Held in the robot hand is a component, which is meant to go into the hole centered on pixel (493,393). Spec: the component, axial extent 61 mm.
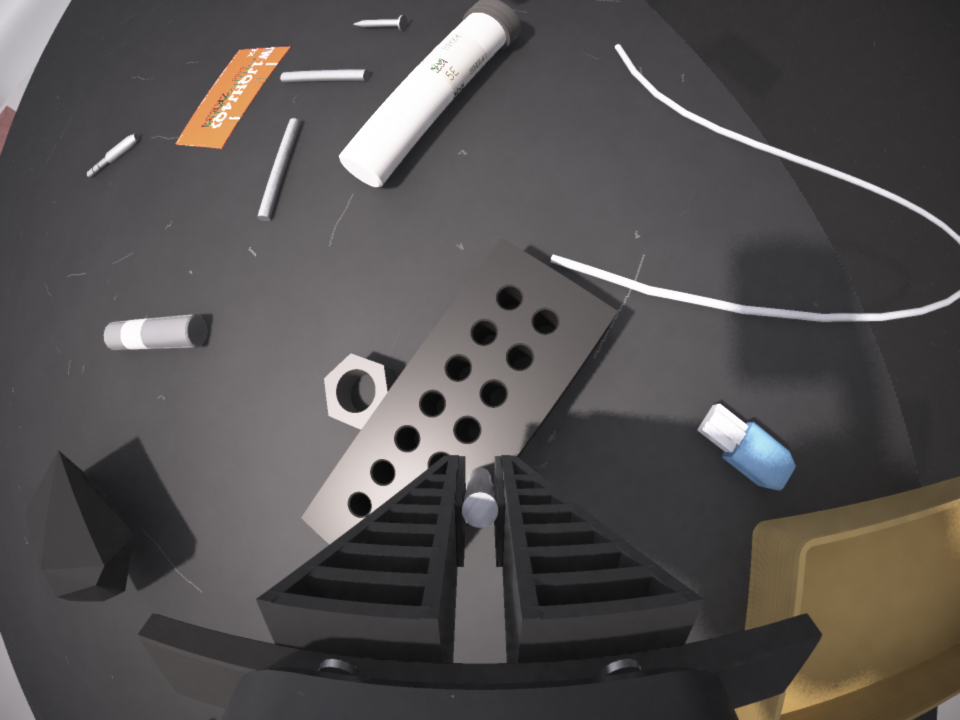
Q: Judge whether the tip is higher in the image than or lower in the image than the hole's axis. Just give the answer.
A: lower
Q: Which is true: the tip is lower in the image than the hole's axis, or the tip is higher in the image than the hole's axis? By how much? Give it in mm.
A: lower, 27.5 mm
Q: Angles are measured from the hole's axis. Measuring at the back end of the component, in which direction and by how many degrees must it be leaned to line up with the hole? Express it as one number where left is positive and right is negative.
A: +9.0°
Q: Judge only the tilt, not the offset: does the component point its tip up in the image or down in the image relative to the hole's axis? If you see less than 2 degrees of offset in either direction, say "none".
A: none
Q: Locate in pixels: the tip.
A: (479, 477)
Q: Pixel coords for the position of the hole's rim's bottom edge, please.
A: (493, 405)
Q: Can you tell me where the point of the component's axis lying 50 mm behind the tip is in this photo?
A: (479, 501)
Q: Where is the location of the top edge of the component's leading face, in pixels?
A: (479, 467)
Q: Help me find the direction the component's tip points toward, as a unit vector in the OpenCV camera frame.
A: [0.00, 0.16, 0.99]
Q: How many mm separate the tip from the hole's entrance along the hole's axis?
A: Can't tell exactly from nearly end-on: probably 0 to 13 mm. A look from the side would settle it.
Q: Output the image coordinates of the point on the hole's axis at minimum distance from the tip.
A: (493, 393)
